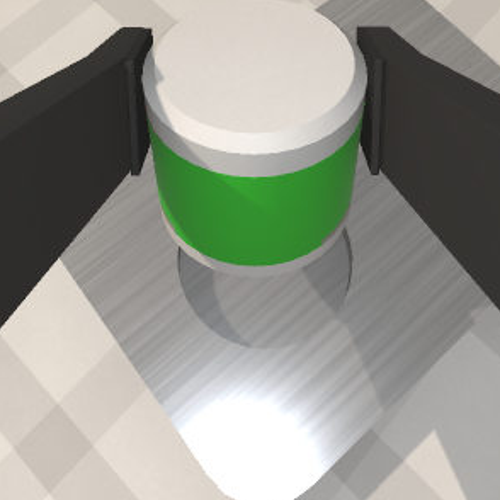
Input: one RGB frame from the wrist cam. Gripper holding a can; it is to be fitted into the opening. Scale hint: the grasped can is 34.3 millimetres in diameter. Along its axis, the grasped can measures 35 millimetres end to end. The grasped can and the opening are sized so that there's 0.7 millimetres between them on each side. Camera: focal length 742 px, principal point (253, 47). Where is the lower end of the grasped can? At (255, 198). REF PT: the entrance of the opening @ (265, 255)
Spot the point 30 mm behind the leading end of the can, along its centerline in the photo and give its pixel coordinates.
(254, 80)
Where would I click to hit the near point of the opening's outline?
(258, 348)
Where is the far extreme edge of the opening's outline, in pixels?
(270, 173)
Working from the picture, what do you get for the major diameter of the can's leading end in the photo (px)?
166 px
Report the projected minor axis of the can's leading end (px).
135 px
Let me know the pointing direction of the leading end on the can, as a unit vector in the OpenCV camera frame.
[0.01, 0.75, 0.66]
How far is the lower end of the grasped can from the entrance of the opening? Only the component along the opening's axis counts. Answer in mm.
Hard to tell from nearly end-on: probably 8 to 25 mm. A look from the side would settle it.
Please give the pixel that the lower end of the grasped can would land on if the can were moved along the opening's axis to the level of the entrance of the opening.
(253, 233)
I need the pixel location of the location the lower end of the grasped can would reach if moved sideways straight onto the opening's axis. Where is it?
(268, 223)
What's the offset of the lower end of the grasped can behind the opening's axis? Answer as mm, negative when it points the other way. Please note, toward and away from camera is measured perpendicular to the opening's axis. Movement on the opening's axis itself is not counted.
4.4
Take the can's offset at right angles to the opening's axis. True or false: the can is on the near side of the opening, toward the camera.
False
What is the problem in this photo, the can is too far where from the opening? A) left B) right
A
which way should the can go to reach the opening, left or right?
right
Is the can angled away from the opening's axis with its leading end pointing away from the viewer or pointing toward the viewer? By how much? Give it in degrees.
toward, 18°
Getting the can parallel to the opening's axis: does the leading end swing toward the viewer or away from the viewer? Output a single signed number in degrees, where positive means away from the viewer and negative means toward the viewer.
18
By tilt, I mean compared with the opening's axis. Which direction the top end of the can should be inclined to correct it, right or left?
It should be inclined to the right.
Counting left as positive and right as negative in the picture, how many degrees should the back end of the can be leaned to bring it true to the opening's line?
-2°
